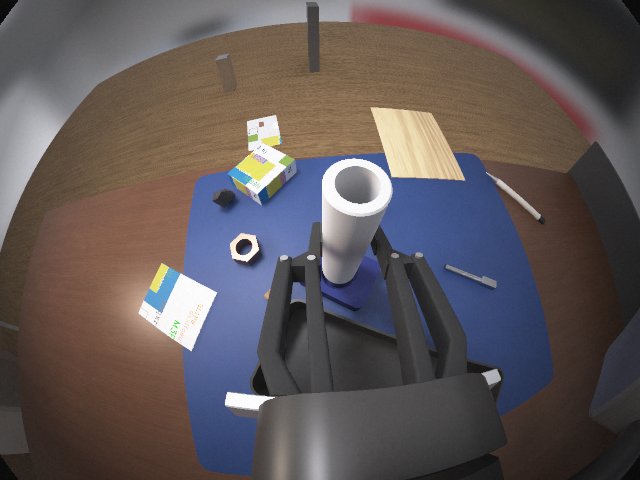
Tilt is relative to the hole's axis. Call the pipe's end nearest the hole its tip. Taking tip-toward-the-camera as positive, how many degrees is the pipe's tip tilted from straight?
-2 degrees
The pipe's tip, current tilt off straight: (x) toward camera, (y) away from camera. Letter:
y
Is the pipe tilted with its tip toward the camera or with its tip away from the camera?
It's tilted 2° with its tip away from the camera.
